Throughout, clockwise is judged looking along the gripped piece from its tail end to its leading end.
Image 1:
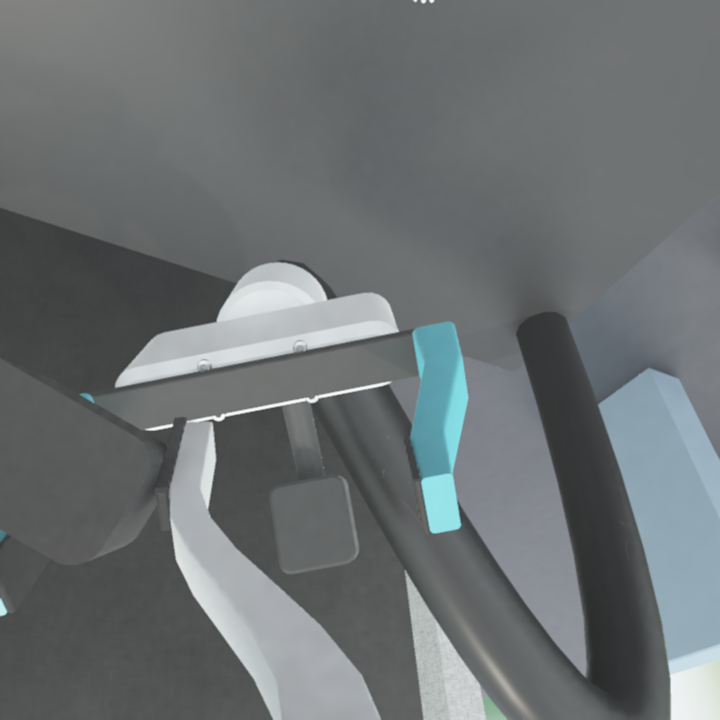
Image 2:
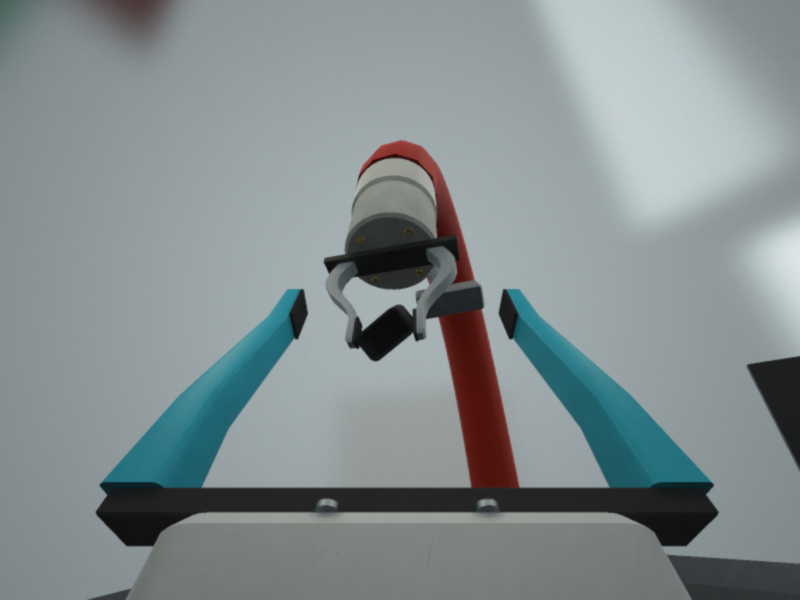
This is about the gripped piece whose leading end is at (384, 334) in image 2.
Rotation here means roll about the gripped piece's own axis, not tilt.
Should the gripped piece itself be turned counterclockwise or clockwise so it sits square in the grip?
counterclockwise
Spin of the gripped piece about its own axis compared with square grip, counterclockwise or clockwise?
clockwise
